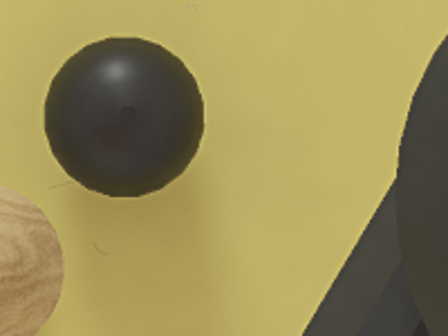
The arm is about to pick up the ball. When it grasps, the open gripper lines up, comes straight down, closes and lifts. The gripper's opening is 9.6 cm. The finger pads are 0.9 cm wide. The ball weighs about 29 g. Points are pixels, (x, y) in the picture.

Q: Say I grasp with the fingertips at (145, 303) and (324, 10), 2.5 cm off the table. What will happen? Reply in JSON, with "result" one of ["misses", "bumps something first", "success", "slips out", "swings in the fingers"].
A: {"result": "misses"}
